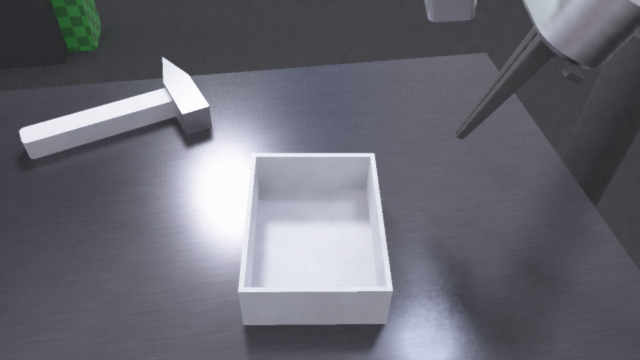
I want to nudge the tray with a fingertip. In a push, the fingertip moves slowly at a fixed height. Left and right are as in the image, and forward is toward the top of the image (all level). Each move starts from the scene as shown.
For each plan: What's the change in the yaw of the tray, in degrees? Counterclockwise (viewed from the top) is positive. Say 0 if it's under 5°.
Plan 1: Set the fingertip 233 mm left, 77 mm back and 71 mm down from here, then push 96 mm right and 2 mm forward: 0
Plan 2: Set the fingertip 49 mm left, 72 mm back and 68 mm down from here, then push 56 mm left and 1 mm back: 0
